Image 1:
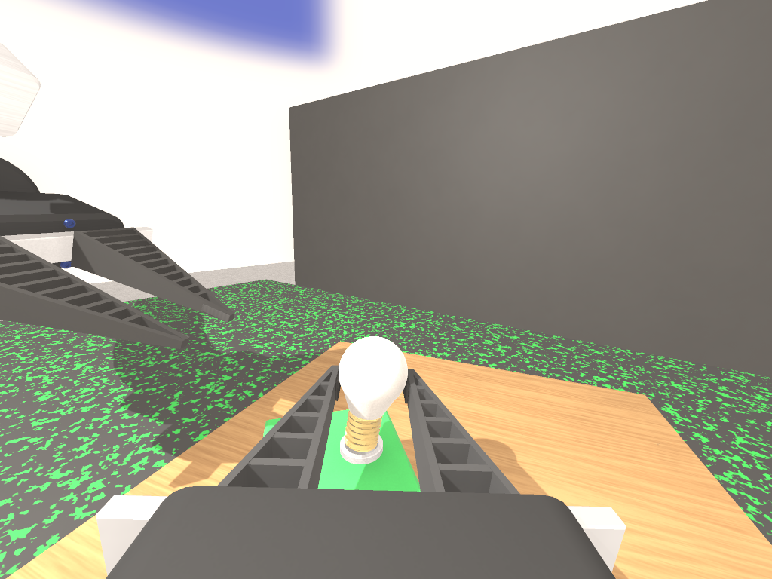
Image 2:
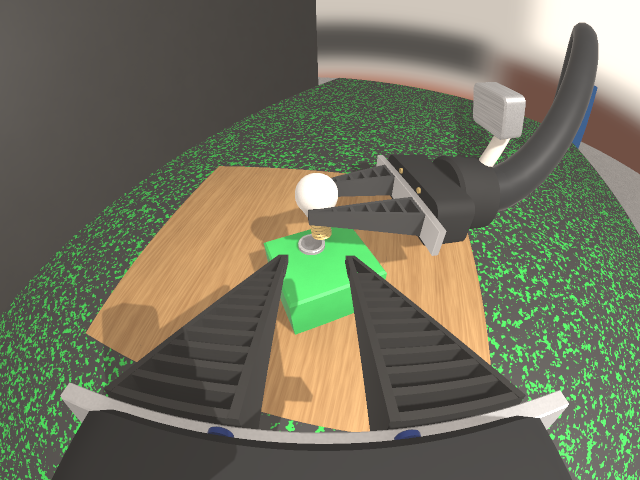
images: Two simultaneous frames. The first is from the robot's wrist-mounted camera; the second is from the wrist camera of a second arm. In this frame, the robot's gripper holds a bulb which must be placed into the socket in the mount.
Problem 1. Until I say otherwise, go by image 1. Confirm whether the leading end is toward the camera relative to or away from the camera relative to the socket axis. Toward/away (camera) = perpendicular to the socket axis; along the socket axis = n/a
toward
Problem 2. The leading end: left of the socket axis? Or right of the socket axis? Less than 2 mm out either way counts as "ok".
ok
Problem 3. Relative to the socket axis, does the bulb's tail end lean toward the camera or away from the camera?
away
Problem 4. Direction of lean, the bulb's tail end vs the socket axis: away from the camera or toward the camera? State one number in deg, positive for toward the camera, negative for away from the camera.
-3
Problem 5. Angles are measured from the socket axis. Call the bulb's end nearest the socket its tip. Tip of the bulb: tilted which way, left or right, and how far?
9° to the left
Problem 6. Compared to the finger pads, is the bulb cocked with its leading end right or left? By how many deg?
6° left
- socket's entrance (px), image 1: (361, 442)
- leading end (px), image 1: (360, 441)
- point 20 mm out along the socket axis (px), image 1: (362, 408)
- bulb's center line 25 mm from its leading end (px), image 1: (369, 394)
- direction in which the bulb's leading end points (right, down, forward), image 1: [-0.18, 0.97, 0.14]
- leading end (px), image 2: (321, 234)
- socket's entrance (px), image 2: (311, 242)
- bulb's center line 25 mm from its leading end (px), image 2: (318, 208)
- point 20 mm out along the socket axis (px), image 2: (310, 224)
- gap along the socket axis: 7.6 mm
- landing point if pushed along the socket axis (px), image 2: (322, 241)
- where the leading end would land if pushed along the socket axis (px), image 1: (360, 454)
